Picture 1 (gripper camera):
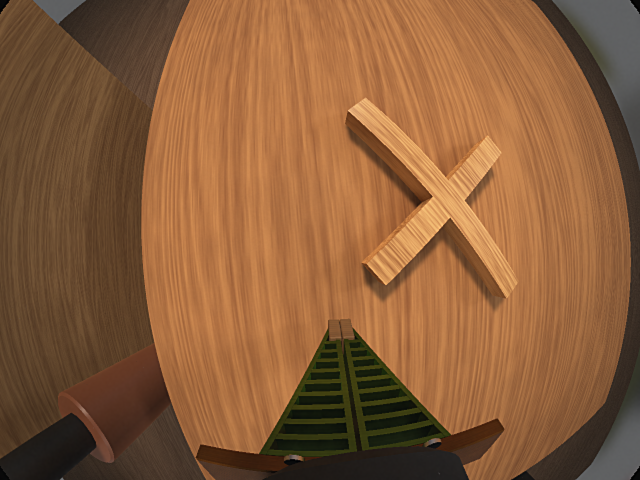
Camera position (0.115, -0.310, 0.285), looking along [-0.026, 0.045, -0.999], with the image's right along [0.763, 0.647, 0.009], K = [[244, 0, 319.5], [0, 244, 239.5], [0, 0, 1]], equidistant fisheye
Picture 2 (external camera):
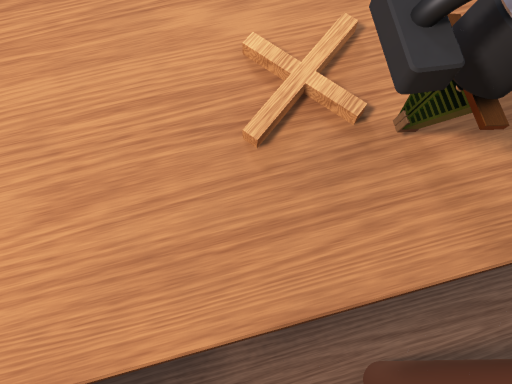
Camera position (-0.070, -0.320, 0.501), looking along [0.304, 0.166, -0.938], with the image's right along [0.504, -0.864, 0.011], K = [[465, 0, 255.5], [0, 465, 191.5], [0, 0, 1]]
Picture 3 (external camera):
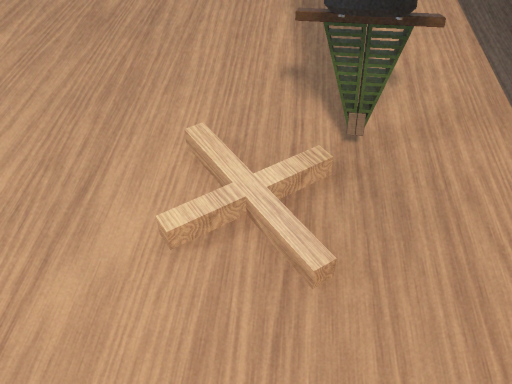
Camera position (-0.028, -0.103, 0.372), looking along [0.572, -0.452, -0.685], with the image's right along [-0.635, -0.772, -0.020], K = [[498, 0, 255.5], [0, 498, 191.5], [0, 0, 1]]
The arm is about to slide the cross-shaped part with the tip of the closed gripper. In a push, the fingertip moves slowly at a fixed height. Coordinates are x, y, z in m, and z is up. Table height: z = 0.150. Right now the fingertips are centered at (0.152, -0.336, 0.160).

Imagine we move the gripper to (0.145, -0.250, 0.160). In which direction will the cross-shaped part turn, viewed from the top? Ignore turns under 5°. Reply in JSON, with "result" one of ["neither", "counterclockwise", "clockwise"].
{"result": "clockwise"}
